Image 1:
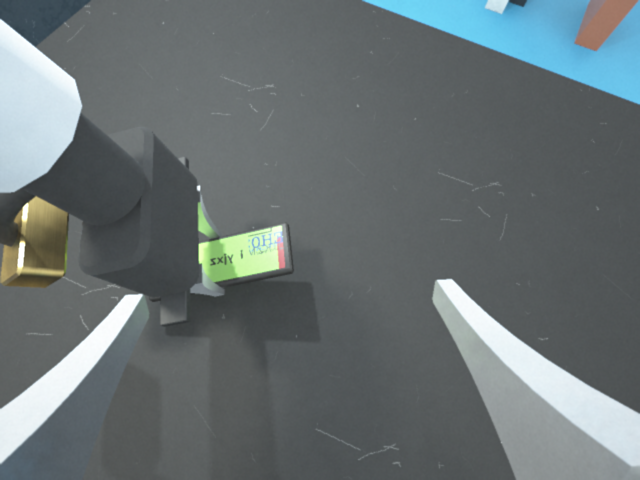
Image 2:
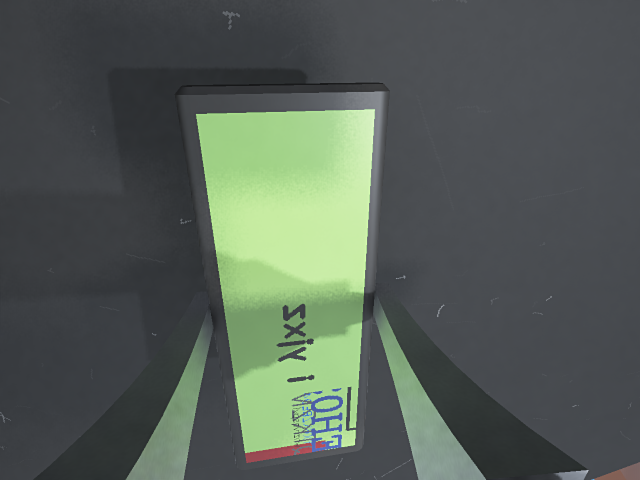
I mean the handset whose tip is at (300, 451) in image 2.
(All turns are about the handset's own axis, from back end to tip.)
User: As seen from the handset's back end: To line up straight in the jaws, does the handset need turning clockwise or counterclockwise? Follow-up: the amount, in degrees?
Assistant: 5° clockwise

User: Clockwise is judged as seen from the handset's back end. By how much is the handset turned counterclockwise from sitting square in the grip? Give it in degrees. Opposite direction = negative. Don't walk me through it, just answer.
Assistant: 5
